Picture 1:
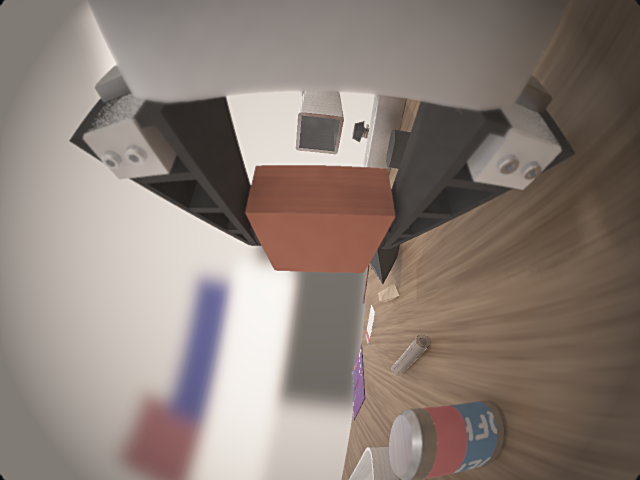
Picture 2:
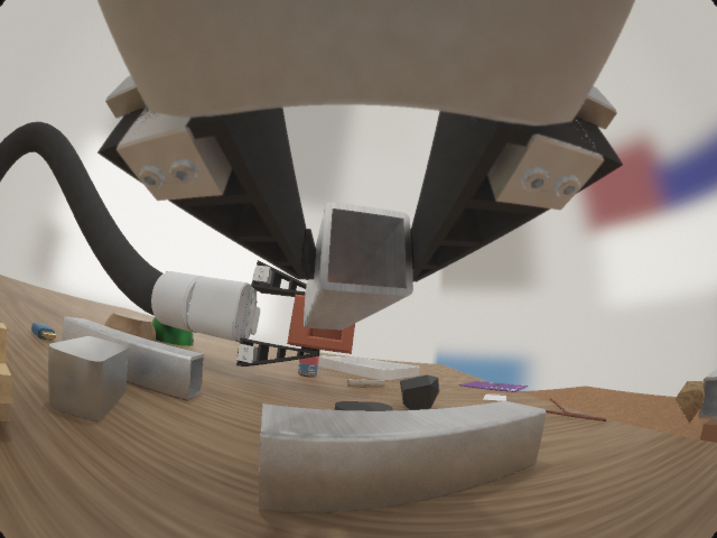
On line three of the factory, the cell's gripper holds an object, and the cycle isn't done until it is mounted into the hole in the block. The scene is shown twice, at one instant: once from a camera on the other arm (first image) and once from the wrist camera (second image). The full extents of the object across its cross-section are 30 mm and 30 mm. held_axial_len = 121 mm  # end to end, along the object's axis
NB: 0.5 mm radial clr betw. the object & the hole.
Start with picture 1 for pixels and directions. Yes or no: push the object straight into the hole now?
No. Tilt the object's tail end 13° toward the viewer, pivoting on its tip. Roll it 6° clockwise, as seen from its tail end. Shift the object 0.6 mm to the right and 5.5 mm toward the viewer. Then slide it straight in.
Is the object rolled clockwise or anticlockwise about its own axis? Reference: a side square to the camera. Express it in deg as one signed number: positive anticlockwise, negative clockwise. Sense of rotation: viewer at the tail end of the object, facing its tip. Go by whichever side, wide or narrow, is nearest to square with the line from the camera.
+4
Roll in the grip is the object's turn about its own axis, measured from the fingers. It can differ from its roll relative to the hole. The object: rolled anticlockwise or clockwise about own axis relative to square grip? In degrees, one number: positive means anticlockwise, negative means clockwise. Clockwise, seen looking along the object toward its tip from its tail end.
0
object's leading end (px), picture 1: [318, 134]
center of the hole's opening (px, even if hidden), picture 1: [317, 210]
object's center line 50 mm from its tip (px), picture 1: [320, 108]
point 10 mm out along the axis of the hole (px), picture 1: [317, 194]
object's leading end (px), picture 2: [324, 308]
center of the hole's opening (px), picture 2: [326, 321]
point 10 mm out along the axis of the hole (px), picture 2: [325, 320]
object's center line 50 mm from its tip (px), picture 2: [335, 294]
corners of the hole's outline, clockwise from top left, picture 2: [313, 304], [345, 308], [340, 339], [308, 335]
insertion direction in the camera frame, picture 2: [0.00, 0.33, 0.94]
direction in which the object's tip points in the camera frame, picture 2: [-0.23, 0.30, 0.93]
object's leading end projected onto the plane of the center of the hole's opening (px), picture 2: [332, 321]
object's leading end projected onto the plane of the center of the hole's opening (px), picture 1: [315, 216]
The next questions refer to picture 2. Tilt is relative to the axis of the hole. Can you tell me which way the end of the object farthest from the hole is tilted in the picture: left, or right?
Right
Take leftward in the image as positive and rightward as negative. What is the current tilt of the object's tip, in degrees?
13°
